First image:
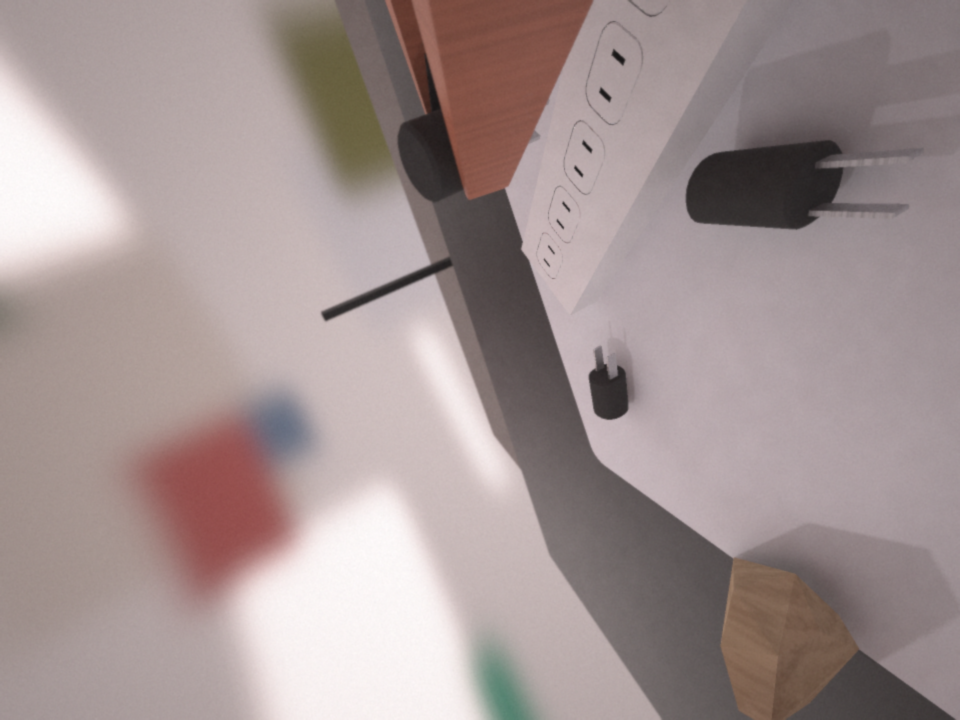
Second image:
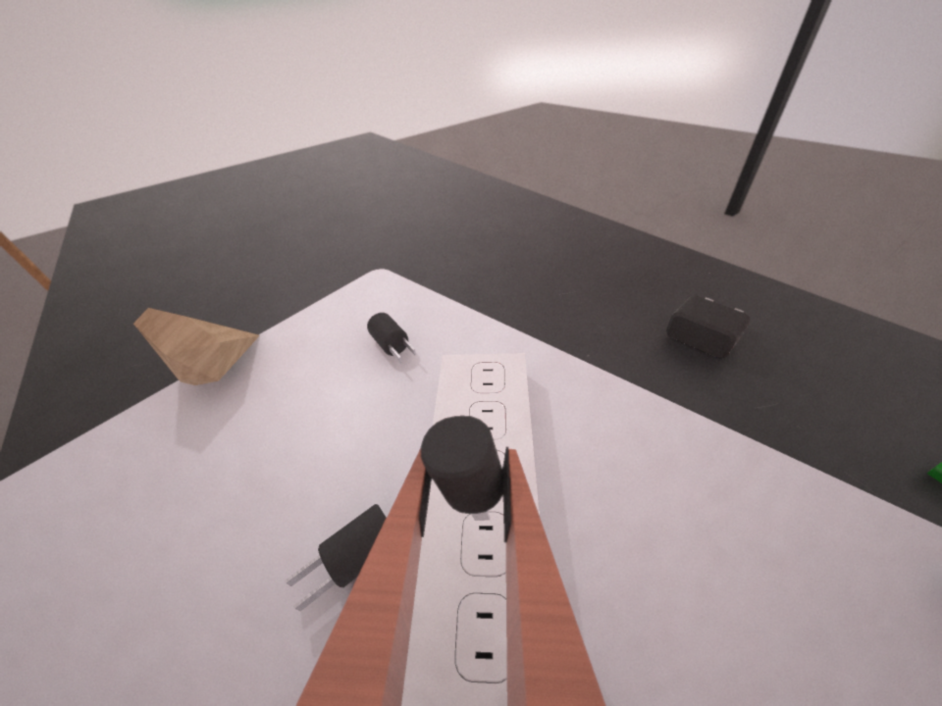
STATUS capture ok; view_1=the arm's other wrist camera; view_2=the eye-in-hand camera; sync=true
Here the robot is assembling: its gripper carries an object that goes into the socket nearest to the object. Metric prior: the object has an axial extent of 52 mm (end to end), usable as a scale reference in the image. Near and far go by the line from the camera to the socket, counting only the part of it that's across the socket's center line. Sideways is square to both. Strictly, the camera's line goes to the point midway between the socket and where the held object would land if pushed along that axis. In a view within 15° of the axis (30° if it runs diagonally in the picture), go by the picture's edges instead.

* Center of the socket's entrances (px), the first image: (611, 76)
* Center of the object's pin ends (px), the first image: (539, 115)
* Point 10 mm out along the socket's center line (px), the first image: (589, 84)
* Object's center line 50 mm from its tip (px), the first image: (420, 164)
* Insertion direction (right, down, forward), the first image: [0.87, -0.44, 0.23]
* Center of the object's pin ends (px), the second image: (482, 503)
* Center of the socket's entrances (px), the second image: (485, 542)
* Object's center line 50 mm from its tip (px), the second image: (456, 445)
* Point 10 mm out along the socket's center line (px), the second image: (484, 534)
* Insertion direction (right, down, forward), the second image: [0.08, 0.73, 0.68]
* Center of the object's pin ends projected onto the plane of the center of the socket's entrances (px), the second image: (486, 530)
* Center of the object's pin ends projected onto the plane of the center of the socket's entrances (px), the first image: (606, 91)

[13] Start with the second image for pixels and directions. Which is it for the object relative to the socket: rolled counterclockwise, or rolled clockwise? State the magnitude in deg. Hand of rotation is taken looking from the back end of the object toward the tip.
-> 0 degrees

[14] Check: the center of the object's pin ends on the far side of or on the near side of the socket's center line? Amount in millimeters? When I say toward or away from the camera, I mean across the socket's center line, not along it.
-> Far side, 5.2 mm

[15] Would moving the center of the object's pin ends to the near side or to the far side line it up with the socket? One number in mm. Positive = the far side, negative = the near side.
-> -5.2

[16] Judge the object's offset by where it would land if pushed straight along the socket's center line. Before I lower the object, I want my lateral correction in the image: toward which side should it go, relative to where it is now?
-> The left.

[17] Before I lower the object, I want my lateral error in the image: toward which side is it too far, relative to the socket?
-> The right.

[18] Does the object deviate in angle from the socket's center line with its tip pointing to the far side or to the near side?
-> Far side

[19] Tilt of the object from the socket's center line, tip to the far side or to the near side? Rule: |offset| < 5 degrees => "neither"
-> neither

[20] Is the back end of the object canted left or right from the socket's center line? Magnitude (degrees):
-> Left, 7 degrees

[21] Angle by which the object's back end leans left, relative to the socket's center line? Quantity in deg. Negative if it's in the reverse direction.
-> +7

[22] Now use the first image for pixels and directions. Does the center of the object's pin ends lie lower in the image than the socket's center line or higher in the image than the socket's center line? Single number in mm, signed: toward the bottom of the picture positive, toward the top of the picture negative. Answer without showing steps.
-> +3.9

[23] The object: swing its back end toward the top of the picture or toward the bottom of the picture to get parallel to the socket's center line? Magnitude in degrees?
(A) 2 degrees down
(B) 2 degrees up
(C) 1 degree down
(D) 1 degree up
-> B

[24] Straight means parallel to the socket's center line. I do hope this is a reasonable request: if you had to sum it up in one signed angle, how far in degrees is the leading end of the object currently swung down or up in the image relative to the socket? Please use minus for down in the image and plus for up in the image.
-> +2°
